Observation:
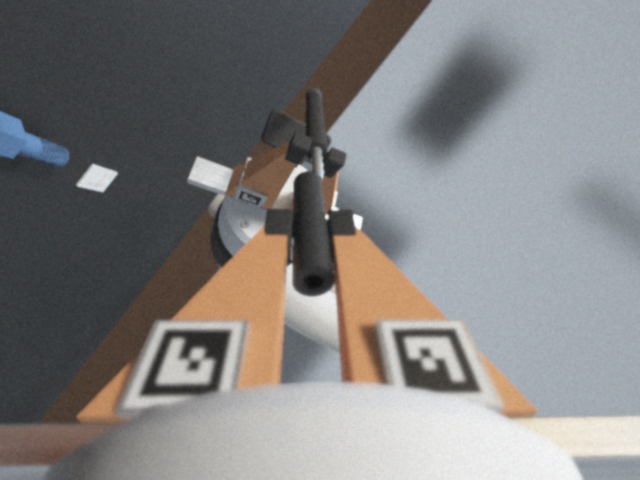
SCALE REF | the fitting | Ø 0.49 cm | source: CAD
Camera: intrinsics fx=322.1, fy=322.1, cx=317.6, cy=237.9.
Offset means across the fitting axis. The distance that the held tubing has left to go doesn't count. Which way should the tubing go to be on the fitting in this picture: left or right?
right
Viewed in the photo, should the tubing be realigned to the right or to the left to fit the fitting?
Right
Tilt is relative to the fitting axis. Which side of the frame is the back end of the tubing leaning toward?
Right
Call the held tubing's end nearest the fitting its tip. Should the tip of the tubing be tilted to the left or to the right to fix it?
The tip should be tilted to the right.
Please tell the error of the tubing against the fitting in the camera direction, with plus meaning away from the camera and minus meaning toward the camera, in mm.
-1 mm
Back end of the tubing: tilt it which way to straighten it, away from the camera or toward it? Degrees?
Away from the camera, 2°
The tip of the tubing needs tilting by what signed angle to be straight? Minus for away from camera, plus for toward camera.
+2°
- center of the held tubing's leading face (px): (307, 183)
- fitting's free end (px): (317, 179)
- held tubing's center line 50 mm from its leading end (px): (312, 273)
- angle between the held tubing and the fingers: 3 deg
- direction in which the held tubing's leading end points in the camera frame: [-0.06, -0.60, 0.80]
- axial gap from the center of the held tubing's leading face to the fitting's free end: 5 mm
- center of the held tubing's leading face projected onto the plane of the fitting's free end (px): (307, 177)
